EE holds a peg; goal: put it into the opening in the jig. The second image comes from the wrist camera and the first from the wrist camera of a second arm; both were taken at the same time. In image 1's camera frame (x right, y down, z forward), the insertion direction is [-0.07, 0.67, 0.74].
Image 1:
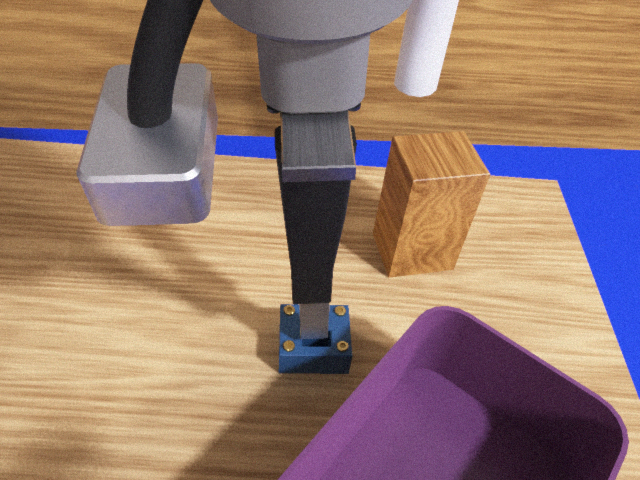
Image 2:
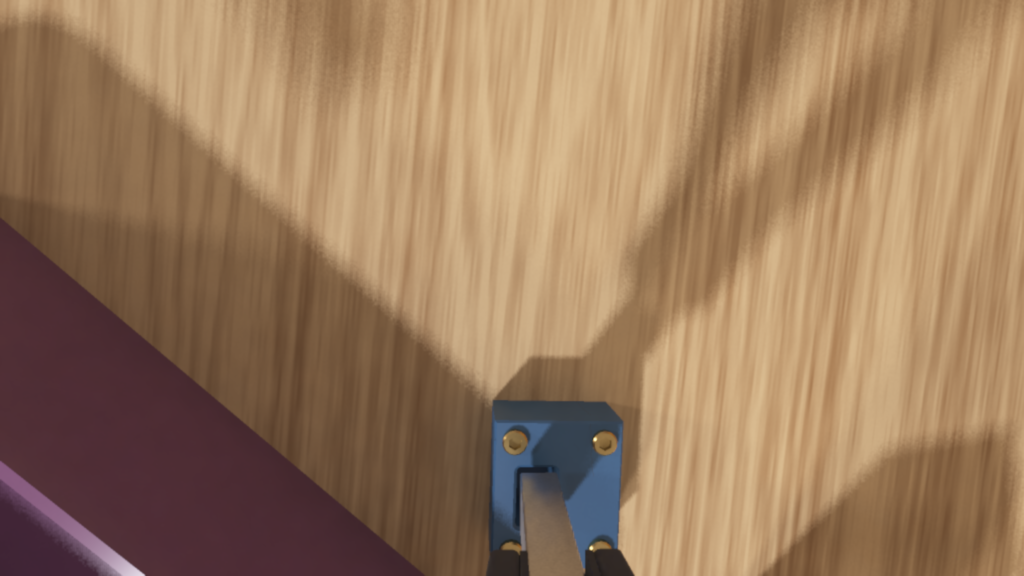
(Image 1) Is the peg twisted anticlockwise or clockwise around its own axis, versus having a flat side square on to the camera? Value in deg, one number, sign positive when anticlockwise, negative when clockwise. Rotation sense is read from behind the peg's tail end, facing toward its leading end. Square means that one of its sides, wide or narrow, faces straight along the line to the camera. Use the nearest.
4
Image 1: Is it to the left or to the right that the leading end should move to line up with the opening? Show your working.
Leading end at (313, 331), opening at (316, 337)
Gap along the axis ≈ 6.7 mm
Pushed straight in, it lands at (313, 337)
Its miss has a component of 3.2 px to the left
Scale that way ≈ 1.73 px/mm
Offset = 3.2 / 1.73 = 1.8 mm
Answer: Right
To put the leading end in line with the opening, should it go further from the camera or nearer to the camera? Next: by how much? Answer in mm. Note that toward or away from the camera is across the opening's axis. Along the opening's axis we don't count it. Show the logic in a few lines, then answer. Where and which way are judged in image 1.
Image 1: leading end at (313, 331), opening at (316, 337)
Image 2: leading end at (539, 502), opening at (536, 498)
Let g be the gap along the axis, d the offset away from image 1's camera, and s the offset to the right in image 1
s ≈ -1.9 mm
In image 1 it looks 3.4 mm out along the axis: 0.54 g + 0.84 d = 3.4
In image 2 it looks 0.4 mm across the axis (right is positive): 0.92 d - 0.38 s = 0.4
Solving: g = 6.8 mm, d = -0.3 mm
Answer: 0.3 mm further
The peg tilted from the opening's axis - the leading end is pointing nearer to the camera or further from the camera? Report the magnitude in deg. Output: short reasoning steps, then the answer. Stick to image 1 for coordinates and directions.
If it were straight, the peg would be seen about 33° from end-on
It's seen about 29° from end-on
Its tail end leans 33 - 29 = 4° nearer to the camera, so its leading end points further from the camera
Answer: 4° further
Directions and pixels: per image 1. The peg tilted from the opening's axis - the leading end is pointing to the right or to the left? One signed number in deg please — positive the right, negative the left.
3
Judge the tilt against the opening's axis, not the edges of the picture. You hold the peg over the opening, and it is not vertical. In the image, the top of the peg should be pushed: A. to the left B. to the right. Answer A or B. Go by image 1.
B
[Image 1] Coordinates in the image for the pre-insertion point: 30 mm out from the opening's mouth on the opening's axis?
(319, 307)
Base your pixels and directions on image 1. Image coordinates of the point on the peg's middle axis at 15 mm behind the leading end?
(313, 317)
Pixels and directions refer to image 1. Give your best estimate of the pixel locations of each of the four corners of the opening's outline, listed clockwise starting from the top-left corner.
(301, 329), (330, 329), (331, 345), (302, 345)
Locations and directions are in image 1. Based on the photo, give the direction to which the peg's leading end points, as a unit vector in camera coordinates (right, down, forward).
[-0.01, 0.63, 0.78]
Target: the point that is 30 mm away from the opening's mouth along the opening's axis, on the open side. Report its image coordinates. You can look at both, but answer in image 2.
(551, 561)
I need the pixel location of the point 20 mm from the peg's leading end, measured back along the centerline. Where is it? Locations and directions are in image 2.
(544, 539)
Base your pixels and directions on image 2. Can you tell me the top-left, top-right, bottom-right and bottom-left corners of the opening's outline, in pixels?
(517, 467), (557, 468), (554, 527), (515, 528)
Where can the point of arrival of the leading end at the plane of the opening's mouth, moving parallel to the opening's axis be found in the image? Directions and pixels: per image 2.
(536, 491)
